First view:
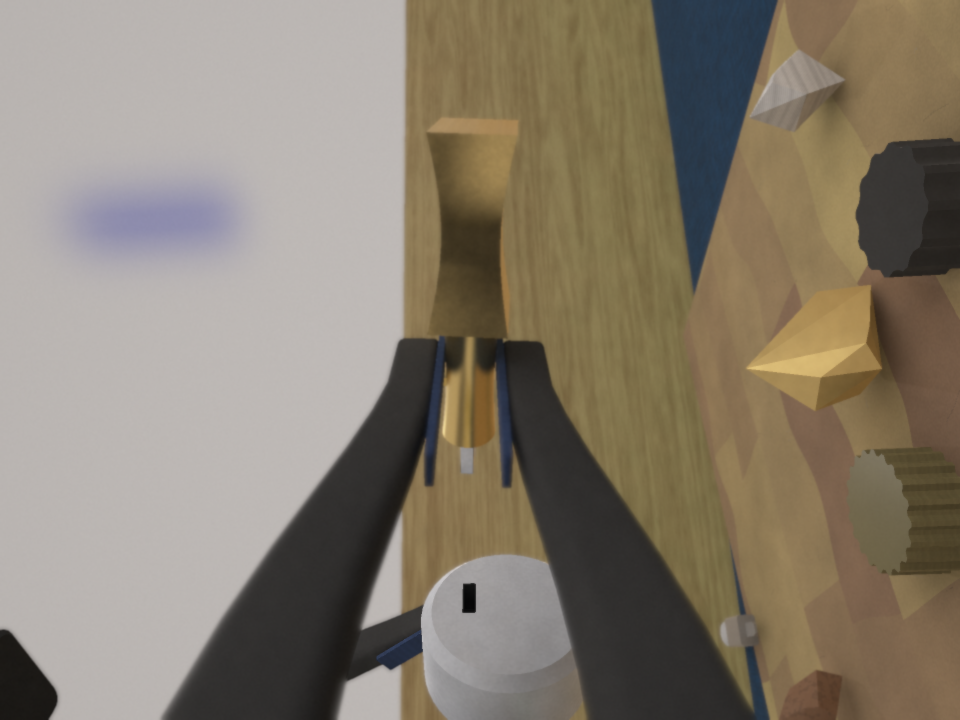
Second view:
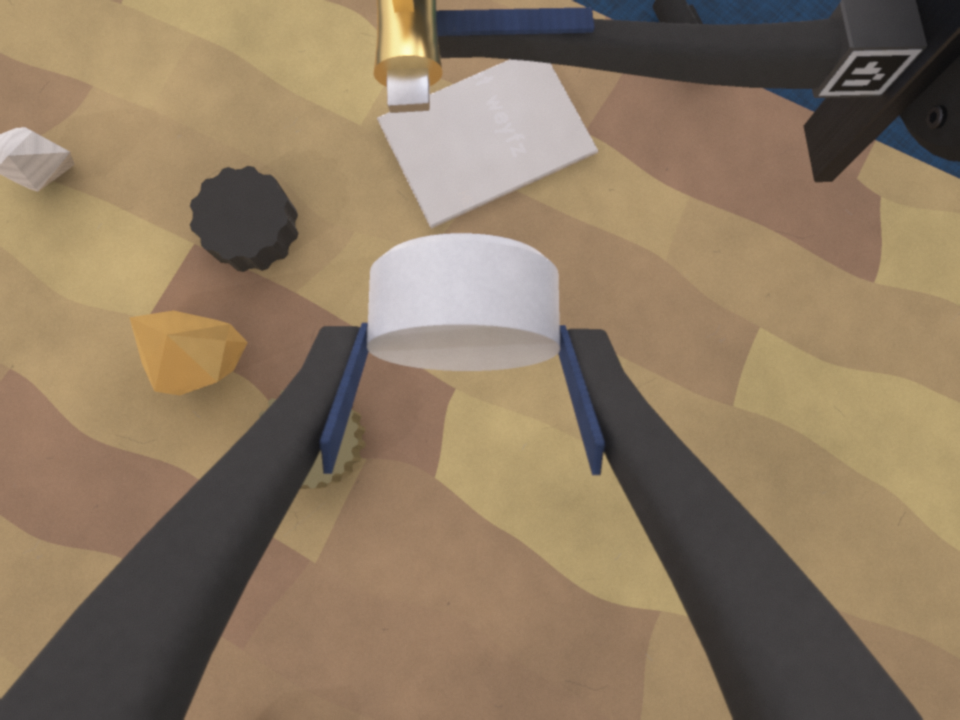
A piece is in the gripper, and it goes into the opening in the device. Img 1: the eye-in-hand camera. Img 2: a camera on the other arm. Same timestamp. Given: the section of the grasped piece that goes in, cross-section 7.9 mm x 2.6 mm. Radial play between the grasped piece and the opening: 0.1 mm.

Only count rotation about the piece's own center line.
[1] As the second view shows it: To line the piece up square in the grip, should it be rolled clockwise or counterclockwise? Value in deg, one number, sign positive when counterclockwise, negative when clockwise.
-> -3
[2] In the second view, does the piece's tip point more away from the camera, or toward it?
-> Toward
